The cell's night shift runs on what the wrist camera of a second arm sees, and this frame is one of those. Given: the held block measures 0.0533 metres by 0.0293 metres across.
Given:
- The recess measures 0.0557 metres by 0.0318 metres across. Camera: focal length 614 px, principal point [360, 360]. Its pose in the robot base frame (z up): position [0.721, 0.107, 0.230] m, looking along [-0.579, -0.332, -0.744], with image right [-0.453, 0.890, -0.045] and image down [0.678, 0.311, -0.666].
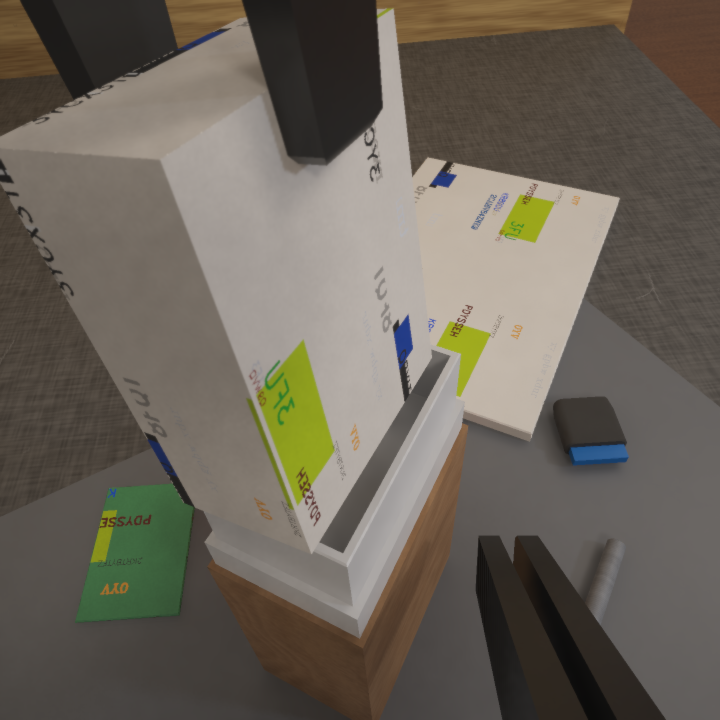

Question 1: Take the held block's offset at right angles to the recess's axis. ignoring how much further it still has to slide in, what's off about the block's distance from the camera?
it's too close

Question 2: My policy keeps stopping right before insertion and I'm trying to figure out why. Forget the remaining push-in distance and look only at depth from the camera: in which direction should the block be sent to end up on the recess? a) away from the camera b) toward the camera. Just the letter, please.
a

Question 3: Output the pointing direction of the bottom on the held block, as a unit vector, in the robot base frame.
[0.06, 0.16, -0.99]

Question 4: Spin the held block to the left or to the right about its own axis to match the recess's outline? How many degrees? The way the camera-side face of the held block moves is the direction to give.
0 degrees

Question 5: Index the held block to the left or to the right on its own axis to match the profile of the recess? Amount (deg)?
0 degrees

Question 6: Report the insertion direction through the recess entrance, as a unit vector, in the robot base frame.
[0.00, 0.00, -1.00]

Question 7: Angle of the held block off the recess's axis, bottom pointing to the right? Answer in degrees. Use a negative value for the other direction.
+5

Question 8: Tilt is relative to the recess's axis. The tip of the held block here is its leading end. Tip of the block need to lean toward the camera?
No

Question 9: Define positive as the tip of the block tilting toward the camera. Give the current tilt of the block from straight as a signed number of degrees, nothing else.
8

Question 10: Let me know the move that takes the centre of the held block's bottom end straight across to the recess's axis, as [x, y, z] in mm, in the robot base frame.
[-8.1, 0.1, 0.0]

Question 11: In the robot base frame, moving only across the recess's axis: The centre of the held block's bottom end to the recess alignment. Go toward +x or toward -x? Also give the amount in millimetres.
8.1 mm -x
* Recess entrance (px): [338, 417]
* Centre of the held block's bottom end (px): [317, 424]
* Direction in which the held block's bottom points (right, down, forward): [0.16, 0.75, 0.64]
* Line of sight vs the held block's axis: 45 degrees
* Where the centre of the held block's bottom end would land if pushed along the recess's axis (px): [320, 444]
